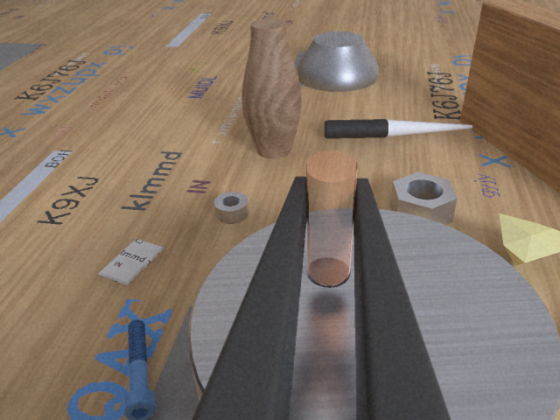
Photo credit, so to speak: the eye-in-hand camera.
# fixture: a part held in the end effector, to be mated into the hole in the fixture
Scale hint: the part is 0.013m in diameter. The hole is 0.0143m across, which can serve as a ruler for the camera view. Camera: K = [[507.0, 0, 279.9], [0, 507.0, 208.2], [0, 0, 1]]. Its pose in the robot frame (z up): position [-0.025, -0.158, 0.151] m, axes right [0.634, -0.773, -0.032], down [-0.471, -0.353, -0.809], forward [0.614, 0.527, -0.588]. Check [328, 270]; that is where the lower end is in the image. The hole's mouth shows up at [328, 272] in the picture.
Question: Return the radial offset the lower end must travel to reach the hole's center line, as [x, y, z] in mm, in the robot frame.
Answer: [5.7, 3.9, 0.0]
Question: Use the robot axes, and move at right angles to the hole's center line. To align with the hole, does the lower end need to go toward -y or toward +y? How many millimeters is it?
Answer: 4 mm +y
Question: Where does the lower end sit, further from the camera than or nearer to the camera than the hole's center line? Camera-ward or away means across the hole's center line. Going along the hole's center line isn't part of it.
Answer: Nearer
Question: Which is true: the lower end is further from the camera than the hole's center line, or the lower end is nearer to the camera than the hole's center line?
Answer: Nearer
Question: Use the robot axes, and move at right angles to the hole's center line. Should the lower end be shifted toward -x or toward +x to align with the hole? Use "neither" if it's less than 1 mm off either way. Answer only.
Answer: +x
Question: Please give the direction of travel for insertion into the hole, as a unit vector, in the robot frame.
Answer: [0.00, 0.00, -1.00]
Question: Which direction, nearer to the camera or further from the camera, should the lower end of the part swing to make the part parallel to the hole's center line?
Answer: Nearer
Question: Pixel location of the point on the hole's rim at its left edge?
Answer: [306, 271]
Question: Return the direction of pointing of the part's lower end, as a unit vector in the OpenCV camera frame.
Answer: [0.05, 0.73, 0.68]
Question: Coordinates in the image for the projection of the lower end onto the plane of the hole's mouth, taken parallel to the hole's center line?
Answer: [328, 287]
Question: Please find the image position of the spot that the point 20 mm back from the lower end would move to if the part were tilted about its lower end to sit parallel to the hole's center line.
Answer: [330, 218]
